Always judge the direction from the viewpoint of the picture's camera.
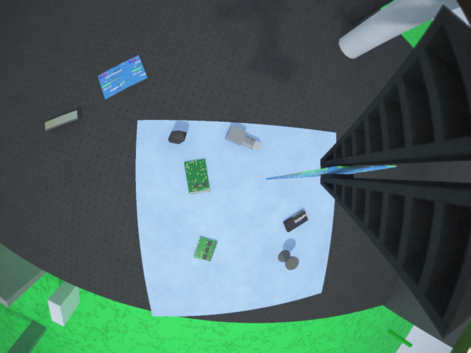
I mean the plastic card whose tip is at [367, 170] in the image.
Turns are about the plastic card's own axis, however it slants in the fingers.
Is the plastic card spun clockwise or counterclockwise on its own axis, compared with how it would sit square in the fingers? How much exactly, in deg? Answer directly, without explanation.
Counterclockwise, 7°
